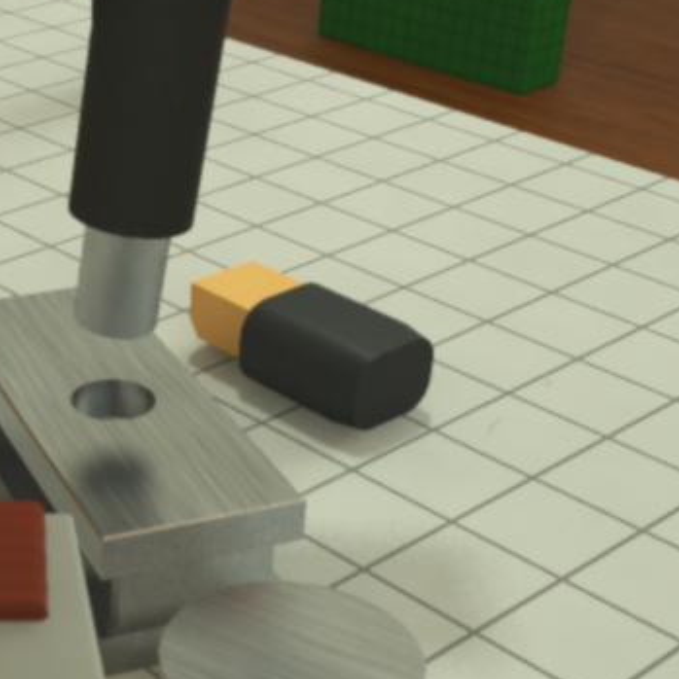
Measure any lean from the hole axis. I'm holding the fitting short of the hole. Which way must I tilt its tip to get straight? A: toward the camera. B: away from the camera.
B
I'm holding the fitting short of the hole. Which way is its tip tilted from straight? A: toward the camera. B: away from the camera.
A
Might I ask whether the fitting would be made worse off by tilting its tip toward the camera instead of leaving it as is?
Yes
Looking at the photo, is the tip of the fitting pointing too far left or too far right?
It's pointing too far left.
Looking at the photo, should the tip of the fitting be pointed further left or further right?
It should be pointed further right.
